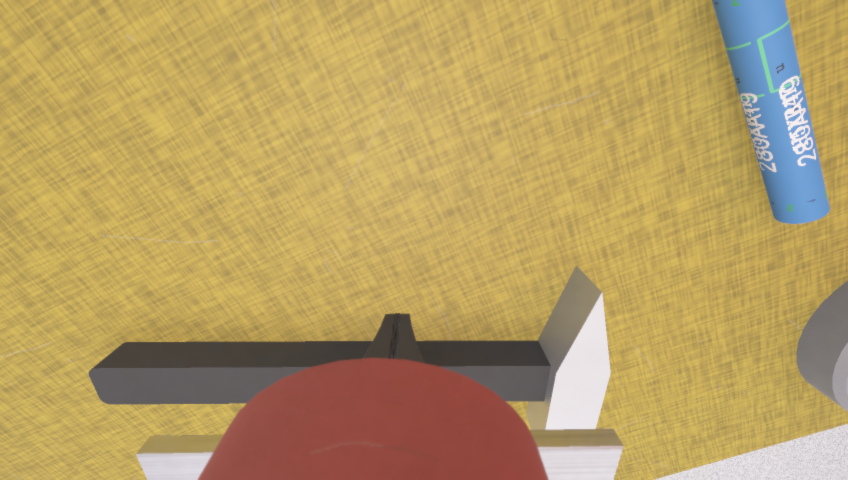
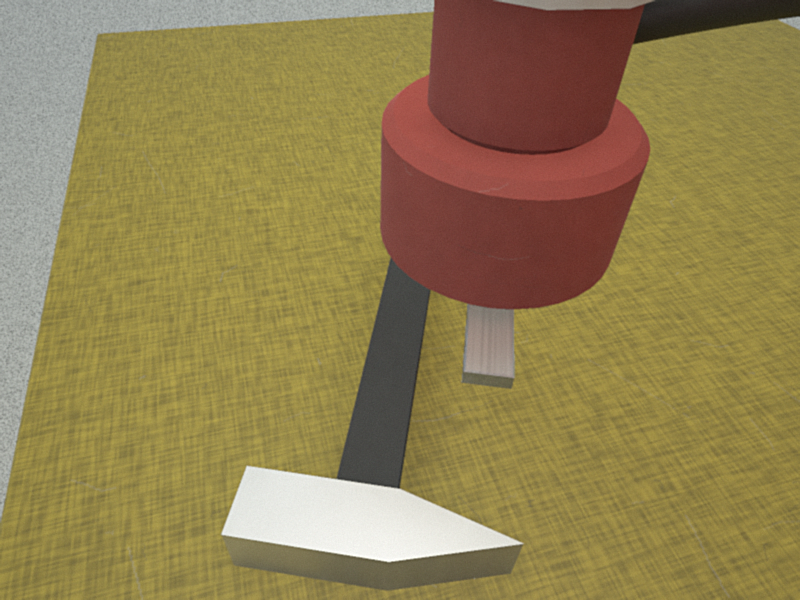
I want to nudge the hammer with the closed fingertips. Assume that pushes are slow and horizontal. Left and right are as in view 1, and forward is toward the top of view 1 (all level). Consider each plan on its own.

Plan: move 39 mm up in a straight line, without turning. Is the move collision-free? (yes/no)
yes

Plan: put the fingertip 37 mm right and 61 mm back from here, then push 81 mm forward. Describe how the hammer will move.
It slides, and turns clockwise by about 60° (seen from above).

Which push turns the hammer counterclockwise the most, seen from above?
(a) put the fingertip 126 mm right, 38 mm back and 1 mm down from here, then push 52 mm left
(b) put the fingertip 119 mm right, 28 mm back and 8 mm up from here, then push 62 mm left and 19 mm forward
(b)

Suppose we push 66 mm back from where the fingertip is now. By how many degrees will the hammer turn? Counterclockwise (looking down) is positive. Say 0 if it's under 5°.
32

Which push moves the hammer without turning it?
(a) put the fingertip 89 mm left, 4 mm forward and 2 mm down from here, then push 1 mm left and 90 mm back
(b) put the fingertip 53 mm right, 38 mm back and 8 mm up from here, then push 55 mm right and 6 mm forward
(b)
